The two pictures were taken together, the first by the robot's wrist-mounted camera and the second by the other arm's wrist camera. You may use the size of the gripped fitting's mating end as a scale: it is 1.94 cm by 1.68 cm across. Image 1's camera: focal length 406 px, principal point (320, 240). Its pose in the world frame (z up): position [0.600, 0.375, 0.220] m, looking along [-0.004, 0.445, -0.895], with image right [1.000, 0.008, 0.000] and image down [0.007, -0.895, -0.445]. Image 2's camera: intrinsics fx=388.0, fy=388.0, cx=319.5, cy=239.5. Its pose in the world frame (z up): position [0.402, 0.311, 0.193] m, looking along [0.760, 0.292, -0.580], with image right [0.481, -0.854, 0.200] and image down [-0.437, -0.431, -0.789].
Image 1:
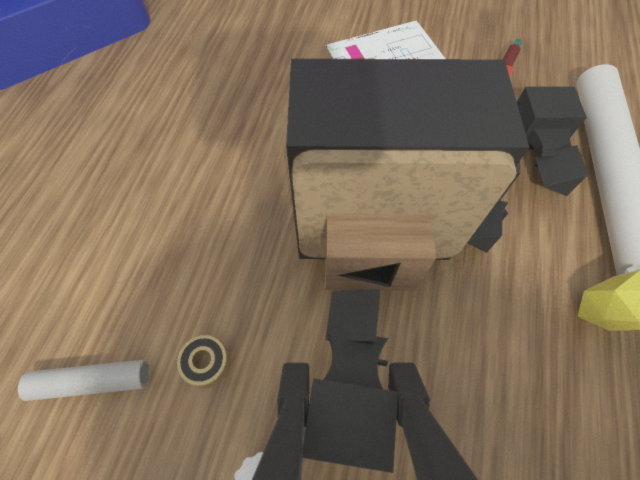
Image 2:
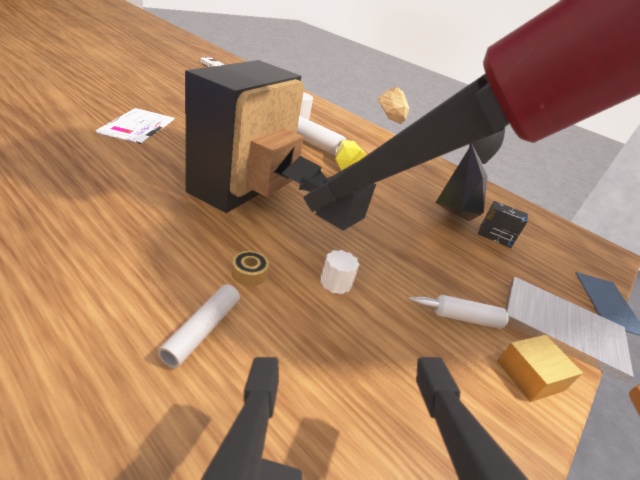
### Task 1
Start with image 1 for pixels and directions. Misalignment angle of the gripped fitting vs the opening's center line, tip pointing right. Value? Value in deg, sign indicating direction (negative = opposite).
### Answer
8
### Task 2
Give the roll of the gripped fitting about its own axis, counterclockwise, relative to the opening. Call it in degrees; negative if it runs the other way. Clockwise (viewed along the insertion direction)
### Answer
-2
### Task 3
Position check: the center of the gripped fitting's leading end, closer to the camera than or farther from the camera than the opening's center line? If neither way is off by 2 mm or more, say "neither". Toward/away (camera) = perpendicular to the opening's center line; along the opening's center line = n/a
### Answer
Closer
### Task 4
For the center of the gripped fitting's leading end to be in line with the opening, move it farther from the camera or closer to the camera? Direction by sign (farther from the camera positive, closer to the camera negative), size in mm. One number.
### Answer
4
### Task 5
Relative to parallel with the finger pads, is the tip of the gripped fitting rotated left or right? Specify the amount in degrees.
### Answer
Right, 8 deg
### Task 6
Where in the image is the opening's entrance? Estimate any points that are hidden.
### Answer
(375, 275)
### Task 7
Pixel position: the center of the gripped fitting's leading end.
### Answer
(361, 294)
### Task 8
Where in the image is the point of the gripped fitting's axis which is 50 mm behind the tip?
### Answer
(345, 440)
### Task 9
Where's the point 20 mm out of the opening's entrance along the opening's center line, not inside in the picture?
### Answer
(378, 325)
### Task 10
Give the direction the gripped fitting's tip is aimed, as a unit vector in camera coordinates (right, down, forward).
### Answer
[0.15, -0.89, 0.44]
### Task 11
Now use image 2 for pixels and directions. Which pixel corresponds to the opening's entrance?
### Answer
(285, 166)
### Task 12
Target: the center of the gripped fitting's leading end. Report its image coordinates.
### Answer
(292, 169)
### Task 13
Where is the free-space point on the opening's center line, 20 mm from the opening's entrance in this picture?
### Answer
(309, 176)
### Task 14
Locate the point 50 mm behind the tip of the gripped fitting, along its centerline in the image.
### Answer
(351, 202)
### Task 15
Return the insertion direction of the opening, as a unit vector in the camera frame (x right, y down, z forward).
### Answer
[-0.85, -0.43, 0.29]
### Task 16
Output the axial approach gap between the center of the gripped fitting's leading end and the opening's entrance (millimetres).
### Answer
9 mm
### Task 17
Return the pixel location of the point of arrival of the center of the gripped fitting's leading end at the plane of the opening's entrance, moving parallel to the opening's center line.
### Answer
(281, 165)
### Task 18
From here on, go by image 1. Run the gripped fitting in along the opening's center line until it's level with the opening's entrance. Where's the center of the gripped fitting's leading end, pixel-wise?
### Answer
(360, 272)
